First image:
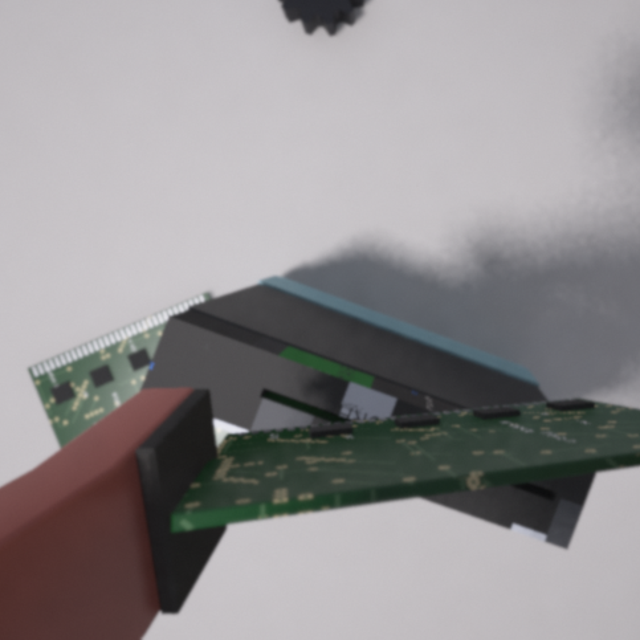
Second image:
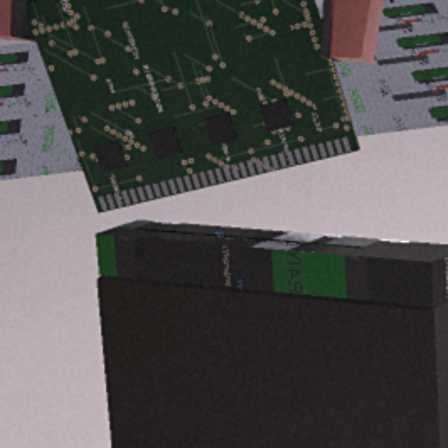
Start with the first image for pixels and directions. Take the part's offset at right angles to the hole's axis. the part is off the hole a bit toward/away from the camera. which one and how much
toward, 10.8 mm
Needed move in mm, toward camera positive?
-10.8 mm
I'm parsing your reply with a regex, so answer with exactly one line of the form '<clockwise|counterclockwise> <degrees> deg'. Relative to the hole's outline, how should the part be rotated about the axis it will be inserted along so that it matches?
clockwise 23 deg
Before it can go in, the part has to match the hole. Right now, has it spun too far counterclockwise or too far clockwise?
counterclockwise
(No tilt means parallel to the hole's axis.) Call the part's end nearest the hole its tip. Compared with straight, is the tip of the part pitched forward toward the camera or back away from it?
The tip is pitched back away from the camera.
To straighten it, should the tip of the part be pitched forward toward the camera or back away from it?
The tip should be pitched forward toward the camera.
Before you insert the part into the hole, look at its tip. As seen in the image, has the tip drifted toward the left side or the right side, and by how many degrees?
The left side, 12 degrees
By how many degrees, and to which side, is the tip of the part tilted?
12° to the left
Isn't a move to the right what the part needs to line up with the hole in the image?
No
